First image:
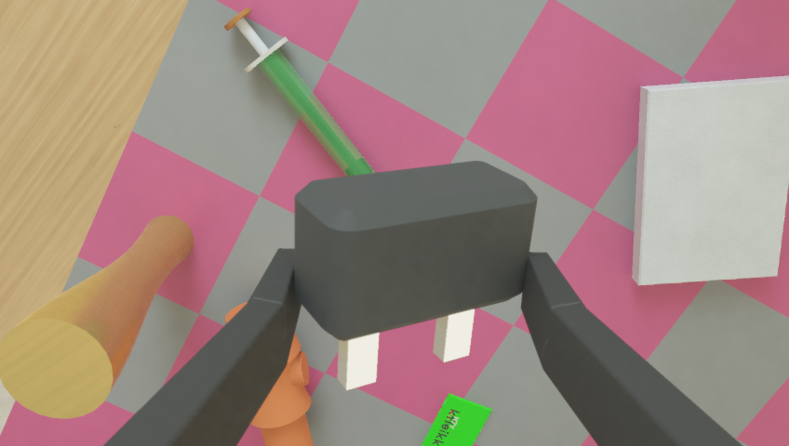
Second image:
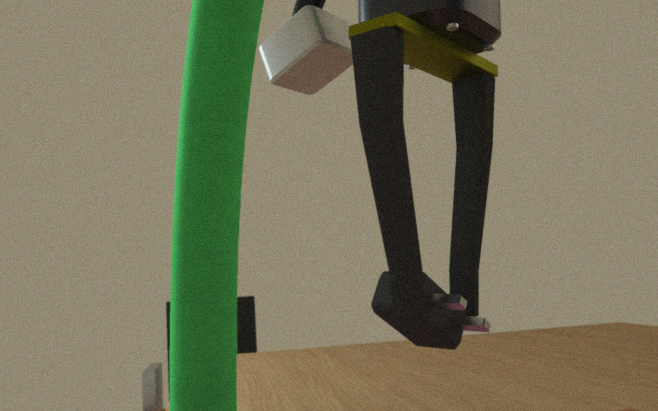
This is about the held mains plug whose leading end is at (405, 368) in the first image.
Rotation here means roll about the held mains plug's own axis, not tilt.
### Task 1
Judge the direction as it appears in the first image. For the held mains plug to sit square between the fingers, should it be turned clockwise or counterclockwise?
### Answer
Clockwise
